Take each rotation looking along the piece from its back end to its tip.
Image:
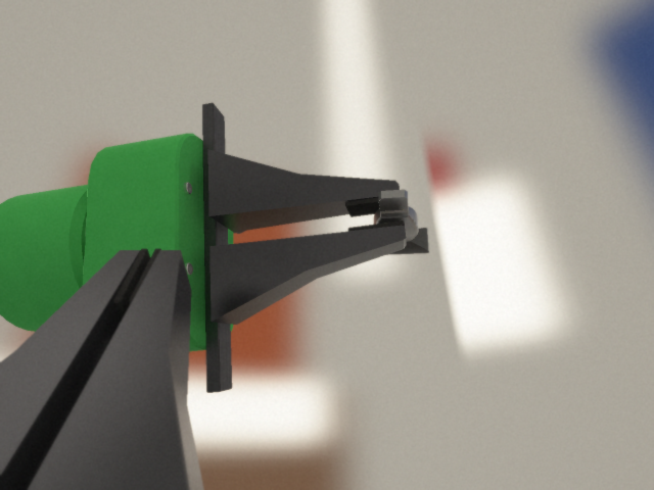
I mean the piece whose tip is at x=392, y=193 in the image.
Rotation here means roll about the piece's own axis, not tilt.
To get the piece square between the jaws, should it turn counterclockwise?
no

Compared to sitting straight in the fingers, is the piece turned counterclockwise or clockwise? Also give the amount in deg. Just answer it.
counterclockwise, 5 degrees
